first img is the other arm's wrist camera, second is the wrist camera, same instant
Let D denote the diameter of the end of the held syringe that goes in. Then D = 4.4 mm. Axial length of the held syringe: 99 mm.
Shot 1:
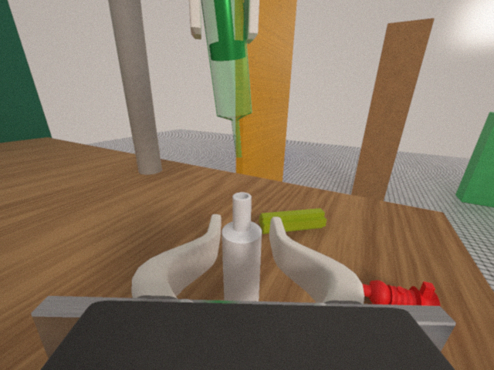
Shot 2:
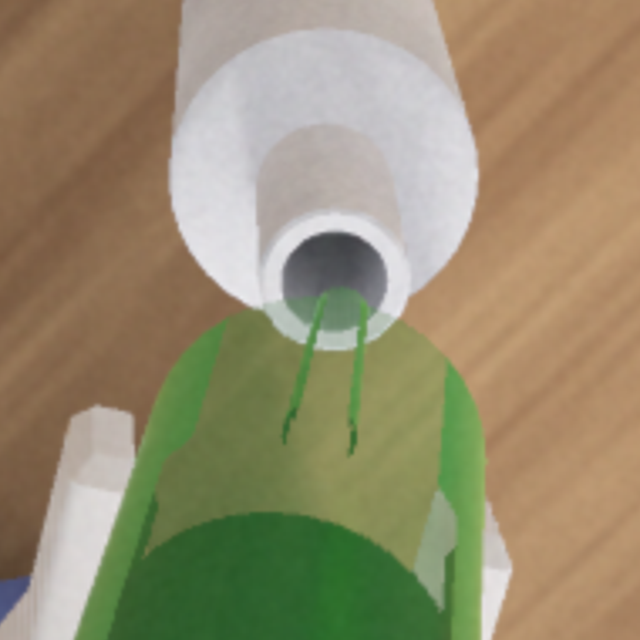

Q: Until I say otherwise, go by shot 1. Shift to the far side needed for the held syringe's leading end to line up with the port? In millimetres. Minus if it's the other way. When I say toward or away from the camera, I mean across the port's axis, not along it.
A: -5.9
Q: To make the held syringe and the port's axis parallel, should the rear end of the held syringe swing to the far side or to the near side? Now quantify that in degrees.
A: Far side, 1 degree
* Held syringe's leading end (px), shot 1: (238, 156)
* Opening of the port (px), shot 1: (241, 195)
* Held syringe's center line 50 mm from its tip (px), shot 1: (228, 61)
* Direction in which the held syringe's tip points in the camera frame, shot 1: [0.09, 0.92, 0.39]
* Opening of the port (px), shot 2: (334, 281)
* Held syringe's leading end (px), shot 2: (341, 312)
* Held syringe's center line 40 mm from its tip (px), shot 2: (294, 576)
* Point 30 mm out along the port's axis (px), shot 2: (351, 441)
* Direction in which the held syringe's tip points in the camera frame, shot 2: [0.10, -0.33, 0.94]
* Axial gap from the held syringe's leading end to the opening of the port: 22.8 mm
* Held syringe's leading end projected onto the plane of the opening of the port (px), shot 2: (330, 203)
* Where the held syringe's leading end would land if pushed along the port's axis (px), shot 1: (238, 191)
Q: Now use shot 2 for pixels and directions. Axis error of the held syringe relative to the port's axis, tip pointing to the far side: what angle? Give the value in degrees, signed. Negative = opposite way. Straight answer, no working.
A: 1
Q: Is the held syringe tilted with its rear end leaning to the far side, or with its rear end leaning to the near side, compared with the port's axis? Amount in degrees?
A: Near side, 1 degree
